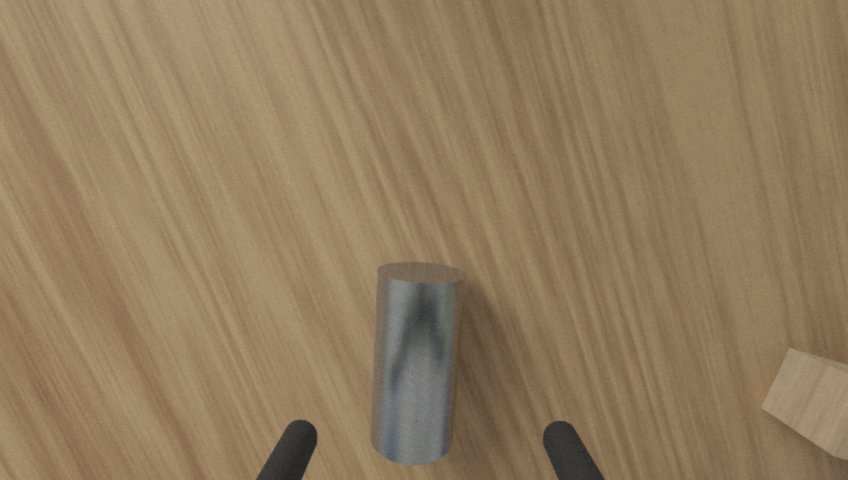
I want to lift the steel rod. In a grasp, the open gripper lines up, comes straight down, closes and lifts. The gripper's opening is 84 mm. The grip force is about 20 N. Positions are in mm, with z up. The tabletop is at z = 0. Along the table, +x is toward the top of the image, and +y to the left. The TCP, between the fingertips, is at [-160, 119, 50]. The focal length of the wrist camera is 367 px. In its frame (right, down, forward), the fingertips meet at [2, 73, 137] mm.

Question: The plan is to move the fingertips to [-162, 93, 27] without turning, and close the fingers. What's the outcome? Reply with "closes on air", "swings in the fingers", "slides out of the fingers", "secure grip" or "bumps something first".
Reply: bumps something first

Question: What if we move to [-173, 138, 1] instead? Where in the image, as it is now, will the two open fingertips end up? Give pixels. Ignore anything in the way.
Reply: [311, 393] and [475, 394]

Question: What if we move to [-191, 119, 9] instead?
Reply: [344, 436] and [514, 437]
